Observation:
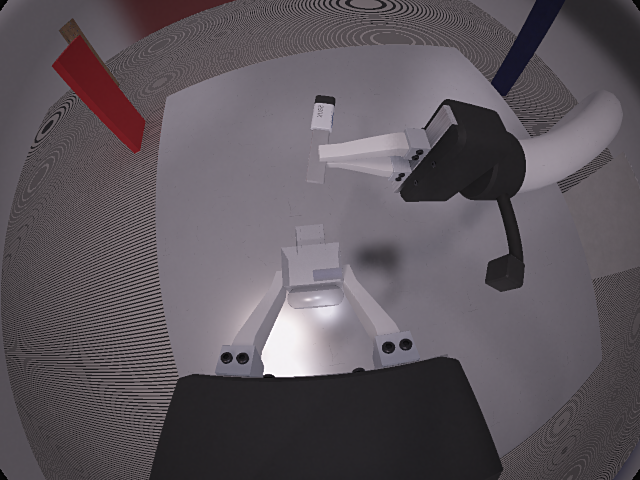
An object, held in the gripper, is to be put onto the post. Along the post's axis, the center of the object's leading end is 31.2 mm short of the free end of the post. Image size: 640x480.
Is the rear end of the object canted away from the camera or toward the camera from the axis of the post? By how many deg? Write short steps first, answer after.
If it were straight, the object would be seen about 74° from end-on
It's seen about 66° from end-on
Its rear end leans 74 - 66 = 8° toward the camera, so its leading end points away from the camera
So: toward, 8°

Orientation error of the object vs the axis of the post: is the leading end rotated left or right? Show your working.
Leading end at (309, 227)
50 mm back along its center line: (315, 296)
If it were straight, that would be at (302, 296)
The difference has a component of 12.9 px right
At about 1.47 px/mm, that's 12.9 / 1.47 = 8.8 mm
Its rear end leans asin(8.8 / 50) = 10° that way, so its leading end points left
So: left

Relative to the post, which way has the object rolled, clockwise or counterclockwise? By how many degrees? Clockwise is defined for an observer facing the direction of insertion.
counterclockwise, 7°

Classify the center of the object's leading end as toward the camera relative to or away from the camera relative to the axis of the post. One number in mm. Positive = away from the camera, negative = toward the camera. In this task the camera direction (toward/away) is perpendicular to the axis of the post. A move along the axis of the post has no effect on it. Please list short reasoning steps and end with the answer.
Leading end at (309, 227), post at (314, 182)
Gap along the axis ≈ 31.2 mm
Pushed straight on, it lands at (314, 188)
Its miss has a component of 6.0 px away from the camera
Scale that way ≈ 0.58 px/mm
Offset = 6.0 / 0.58 = 10.3 mm
So: 10.3

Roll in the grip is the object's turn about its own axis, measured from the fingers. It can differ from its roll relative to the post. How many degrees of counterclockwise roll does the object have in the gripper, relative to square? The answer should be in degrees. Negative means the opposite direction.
0

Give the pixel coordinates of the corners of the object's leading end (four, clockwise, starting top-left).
(295, 226), (323, 223), (323, 228), (296, 231)

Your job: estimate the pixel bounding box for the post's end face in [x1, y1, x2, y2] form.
[306, 181, 323, 184]

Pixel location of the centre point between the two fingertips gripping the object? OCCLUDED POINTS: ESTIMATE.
(313, 274)

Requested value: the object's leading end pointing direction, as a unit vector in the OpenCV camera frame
[-0.09, -0.93, 0.35]

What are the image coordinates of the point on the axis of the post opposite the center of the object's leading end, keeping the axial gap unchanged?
(310, 223)
